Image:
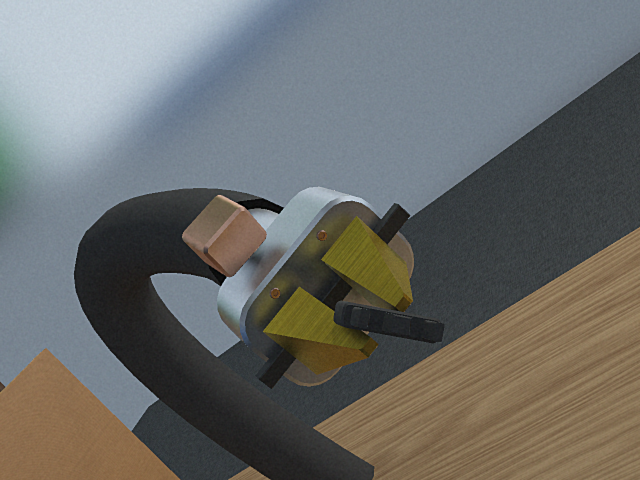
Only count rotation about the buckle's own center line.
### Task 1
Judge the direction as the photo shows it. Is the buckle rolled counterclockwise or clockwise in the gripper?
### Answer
counterclockwise

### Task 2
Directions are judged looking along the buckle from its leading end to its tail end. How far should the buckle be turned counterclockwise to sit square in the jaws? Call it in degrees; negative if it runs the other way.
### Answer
-29

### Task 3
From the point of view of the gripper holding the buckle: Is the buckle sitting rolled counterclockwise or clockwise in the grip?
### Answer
clockwise
